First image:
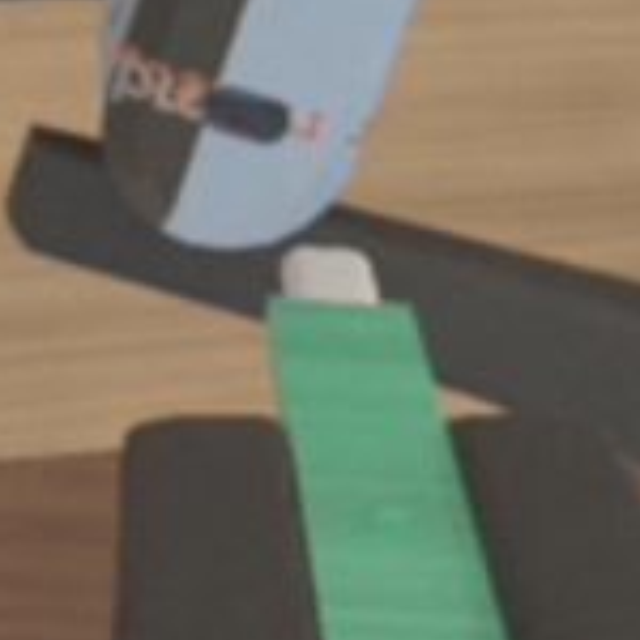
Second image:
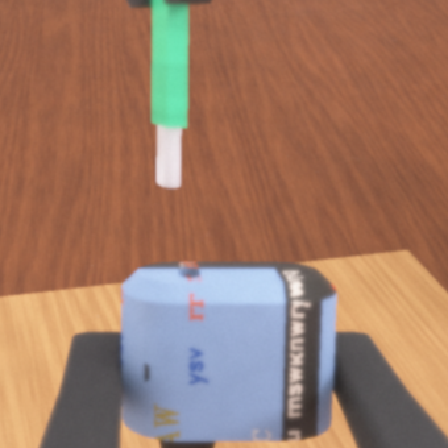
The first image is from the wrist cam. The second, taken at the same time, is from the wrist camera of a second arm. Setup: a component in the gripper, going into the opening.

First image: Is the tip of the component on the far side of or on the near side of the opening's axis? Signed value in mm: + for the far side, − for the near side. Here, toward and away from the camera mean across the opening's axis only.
+4.4
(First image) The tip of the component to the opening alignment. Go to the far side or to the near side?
Near side
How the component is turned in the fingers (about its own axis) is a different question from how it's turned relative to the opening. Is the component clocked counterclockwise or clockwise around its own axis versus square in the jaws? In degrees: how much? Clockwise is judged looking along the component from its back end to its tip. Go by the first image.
4° clockwise
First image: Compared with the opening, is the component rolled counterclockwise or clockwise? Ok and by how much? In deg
14° counterclockwise
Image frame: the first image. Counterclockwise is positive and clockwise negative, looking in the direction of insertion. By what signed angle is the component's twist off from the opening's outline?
+14°
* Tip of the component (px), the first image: [324, 268]
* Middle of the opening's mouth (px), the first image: [246, 115]
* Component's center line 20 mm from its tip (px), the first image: [364, 450]
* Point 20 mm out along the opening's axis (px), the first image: [270, 259]
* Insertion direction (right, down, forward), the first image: [0.01, -0.27, 0.96]
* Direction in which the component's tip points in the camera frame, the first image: [0.01, -0.27, 0.96]
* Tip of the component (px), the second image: [168, 184]
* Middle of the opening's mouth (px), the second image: [189, 272]
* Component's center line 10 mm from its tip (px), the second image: [169, 96]
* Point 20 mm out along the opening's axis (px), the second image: [190, 105]
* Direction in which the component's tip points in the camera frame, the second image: [0.00, 0.99, 0.17]
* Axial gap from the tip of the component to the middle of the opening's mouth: 11.4 mm
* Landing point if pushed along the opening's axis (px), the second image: [167, 282]
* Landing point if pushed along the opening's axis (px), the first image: [307, 186]
